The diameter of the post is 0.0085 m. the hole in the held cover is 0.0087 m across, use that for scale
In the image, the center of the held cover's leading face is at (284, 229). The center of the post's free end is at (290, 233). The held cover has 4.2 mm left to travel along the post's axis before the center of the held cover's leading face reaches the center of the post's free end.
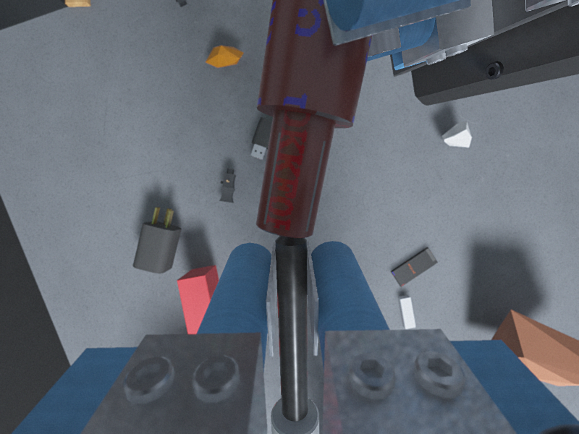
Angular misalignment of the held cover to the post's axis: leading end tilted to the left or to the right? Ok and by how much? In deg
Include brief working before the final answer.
Leading end at (284, 229)
30 mm back along its center line: (309, 93)
If it were straight, that would be at (280, 89)
The difference has a component of 28.9 px to the right
At about 4.81 px/mm, that's 28.9 / 4.81 = 6.0 mm
Its tail end leans asin(6.0 / 30) = 12° that way, so its leading end points to the left
Answer: 12° left
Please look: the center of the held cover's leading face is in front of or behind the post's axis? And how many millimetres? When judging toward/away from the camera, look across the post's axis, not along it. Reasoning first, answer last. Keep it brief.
Leading end at (284, 229), post at (290, 233)
Gap along the axis ≈ 4.2 mm
Pushed straight on, it lands at (284, 246)
Its miss has a component of 12.2 px toward the viewer
Scale that way ≈ 1.3 px/mm
Offset = 12.2 / 1.3 = 9.4 mm
Answer: 9.4 mm in front
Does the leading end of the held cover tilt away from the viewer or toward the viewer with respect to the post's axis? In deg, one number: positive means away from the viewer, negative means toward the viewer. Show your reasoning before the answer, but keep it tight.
If it were straight, the held cover would be seen about 73° from end-on
It's seen about 76° from end-on
Its tail end leans 76 - 73 = 3° away from the viewer, so its leading end points toward the viewer
Answer: -3
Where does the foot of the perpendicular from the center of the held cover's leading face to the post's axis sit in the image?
(290, 218)
